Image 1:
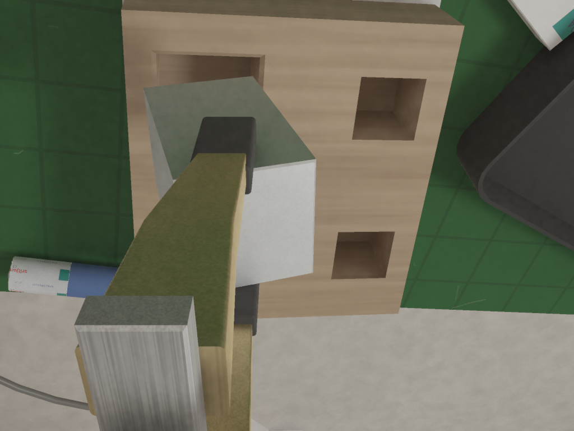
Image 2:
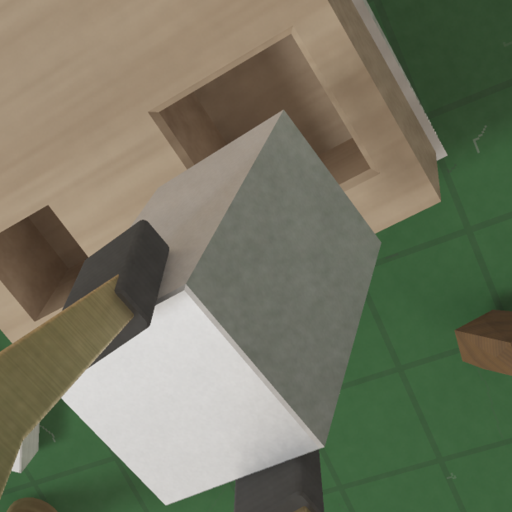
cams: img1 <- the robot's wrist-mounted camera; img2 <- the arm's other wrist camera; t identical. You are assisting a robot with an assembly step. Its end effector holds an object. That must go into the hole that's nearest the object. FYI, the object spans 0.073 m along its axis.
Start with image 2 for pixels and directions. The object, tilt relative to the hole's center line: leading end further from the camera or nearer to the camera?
Nearer
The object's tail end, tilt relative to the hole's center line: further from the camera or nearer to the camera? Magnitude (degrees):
7 degrees further
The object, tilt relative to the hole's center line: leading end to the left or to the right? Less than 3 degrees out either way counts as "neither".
Right
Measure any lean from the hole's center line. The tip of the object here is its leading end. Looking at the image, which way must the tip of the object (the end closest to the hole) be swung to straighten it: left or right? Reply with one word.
left
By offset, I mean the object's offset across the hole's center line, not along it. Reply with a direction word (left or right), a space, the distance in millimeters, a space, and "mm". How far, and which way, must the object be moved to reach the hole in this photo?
left 6.6 mm
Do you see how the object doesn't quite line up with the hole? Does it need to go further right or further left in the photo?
It needs to go further left.
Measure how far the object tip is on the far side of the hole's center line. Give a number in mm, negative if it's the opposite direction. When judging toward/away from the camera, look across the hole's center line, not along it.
1.2
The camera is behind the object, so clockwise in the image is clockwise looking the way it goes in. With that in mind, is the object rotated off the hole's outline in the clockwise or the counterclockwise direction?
It's rotated off in the counterclockwise direction.
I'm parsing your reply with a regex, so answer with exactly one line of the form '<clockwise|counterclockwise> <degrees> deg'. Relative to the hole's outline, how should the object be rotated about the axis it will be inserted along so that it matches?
clockwise 5 deg
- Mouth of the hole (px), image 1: (208, 105)
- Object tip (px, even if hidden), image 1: (202, 131)
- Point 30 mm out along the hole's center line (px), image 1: (210, 133)
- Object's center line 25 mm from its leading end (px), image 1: (216, 159)
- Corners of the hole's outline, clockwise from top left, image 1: (155, 55), (260, 58), (254, 151), (158, 150)
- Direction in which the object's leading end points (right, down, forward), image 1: [-0.30, -0.51, 0.80]
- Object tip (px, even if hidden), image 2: (268, 213)
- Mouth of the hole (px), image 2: (264, 142)
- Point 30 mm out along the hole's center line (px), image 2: (250, 184)
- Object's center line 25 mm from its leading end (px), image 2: (242, 267)
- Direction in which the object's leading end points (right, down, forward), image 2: [0.24, -0.57, 0.79]
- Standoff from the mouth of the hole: 40.7 mm
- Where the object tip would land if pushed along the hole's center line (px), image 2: (285, 153)
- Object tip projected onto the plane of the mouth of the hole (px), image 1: (200, 93)
